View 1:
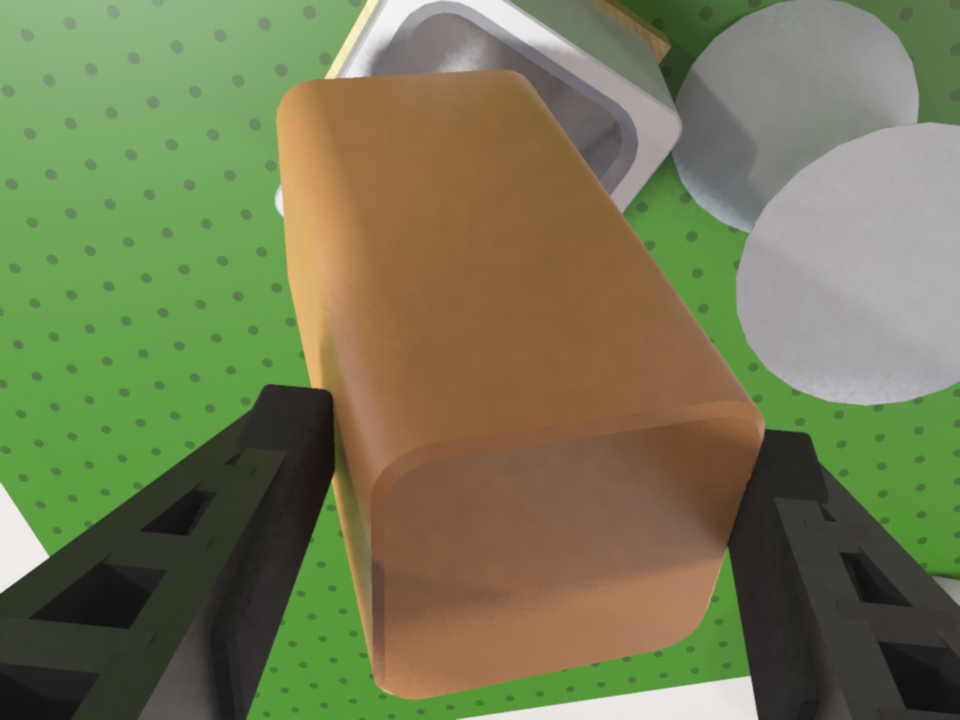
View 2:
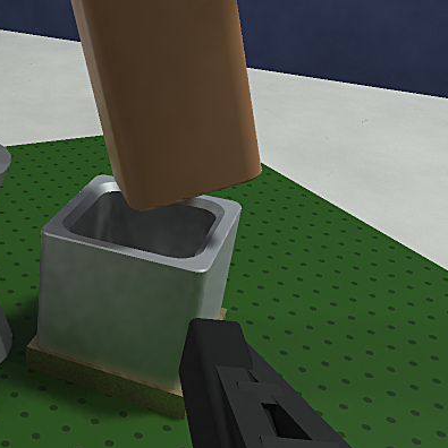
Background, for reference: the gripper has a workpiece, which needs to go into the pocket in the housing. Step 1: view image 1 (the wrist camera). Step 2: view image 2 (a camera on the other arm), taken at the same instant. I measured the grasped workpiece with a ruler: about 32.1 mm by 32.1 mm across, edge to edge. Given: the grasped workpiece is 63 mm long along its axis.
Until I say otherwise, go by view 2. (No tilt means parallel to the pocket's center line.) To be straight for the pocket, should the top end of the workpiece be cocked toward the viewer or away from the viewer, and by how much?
Toward the viewer, 2°
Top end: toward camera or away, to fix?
toward
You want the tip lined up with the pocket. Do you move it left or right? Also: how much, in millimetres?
left, 8.2 mm
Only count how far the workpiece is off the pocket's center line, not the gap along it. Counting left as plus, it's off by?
-8.2 mm
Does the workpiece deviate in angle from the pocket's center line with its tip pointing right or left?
right
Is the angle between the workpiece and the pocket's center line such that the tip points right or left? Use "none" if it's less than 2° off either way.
right
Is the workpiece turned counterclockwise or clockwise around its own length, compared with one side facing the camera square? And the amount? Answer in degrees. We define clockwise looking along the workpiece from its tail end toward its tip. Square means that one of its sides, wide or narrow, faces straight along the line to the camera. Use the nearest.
counterclockwise, 11°
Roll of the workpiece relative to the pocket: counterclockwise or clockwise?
counterclockwise
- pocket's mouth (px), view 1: [473, 168]
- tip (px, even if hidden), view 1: [407, 189]
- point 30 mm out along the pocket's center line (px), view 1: [464, 267]
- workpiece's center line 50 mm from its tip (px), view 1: [518, 458]
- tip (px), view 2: [183, 177]
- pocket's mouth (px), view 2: [145, 216]
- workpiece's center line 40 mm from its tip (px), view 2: [151, 18]
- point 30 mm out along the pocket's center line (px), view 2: [159, 105]
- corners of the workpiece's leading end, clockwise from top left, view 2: [115, 176], [223, 145], [263, 177], [136, 213]
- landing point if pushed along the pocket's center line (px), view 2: [176, 218]
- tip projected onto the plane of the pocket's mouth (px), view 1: [415, 155]
